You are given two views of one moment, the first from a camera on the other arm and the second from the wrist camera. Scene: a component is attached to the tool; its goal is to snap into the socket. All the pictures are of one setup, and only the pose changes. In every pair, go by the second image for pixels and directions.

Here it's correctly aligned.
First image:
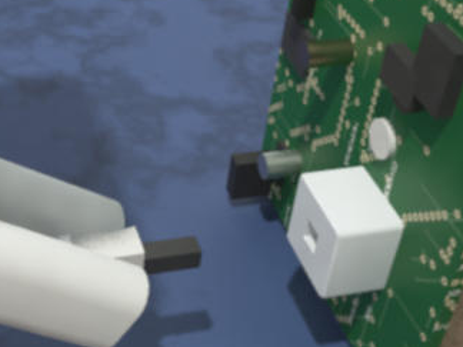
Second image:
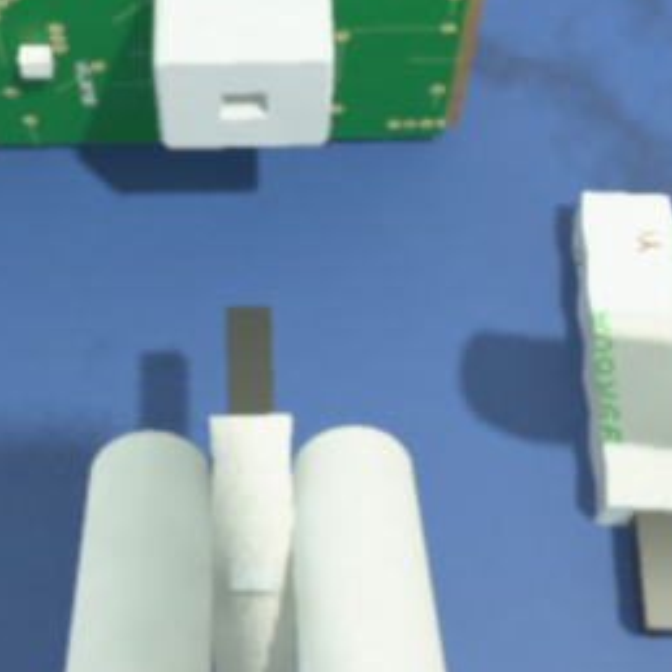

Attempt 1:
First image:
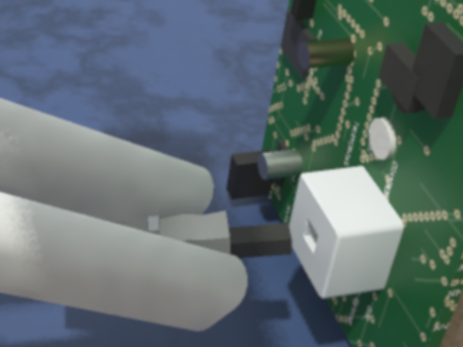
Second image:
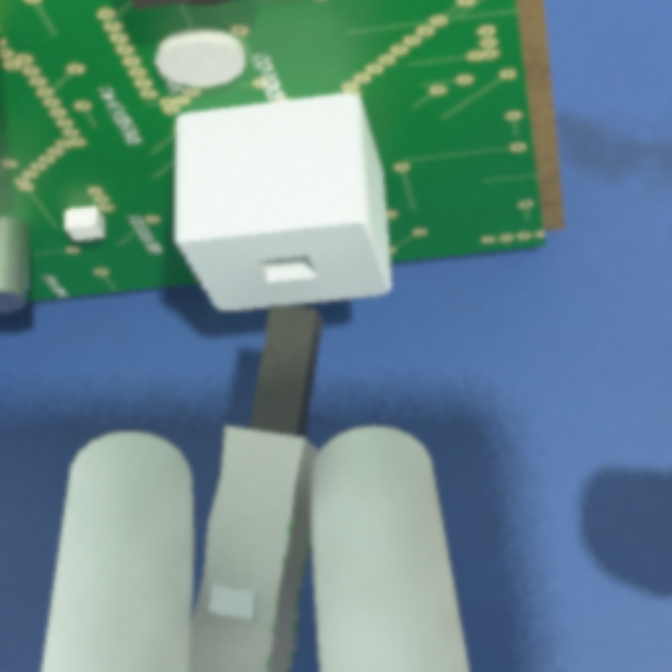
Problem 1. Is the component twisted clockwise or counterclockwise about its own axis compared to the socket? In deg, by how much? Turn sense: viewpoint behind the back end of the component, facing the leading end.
clockwise, 1°
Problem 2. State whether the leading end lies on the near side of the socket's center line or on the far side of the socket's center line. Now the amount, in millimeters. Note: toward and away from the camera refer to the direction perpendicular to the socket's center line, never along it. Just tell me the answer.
near side, 1 mm
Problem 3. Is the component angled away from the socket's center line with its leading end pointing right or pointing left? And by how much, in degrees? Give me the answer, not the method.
right, 12°
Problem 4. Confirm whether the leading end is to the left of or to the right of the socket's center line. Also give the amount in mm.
right, 1 mm
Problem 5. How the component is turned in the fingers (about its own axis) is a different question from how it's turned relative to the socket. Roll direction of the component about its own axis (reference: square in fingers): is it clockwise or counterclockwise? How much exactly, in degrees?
counterclockwise, 12°
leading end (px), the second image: (297, 311)
